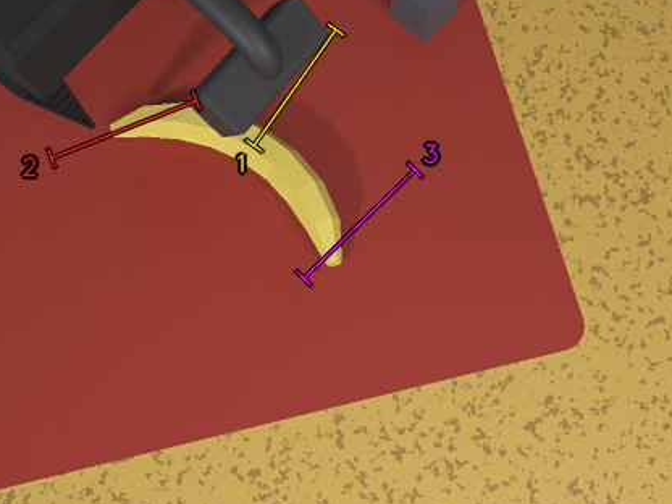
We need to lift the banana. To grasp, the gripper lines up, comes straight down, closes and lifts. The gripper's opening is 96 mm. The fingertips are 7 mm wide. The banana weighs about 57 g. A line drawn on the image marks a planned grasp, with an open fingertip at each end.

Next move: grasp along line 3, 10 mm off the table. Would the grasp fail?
Yes.
